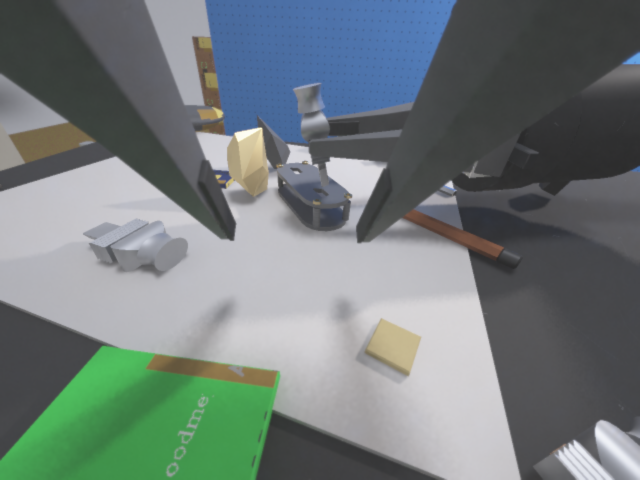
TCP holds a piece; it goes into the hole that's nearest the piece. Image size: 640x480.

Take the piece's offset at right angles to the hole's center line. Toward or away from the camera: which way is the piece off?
Toward the camera
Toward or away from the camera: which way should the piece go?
Away from the camera
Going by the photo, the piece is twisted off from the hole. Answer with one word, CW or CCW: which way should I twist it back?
CCW
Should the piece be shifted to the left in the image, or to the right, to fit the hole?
It should be shifted to the left.
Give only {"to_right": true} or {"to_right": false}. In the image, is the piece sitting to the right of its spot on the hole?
{"to_right": true}
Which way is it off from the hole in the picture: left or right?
Right
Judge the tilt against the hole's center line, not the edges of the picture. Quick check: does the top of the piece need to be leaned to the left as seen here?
No.
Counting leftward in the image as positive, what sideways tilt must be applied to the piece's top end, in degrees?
-13°
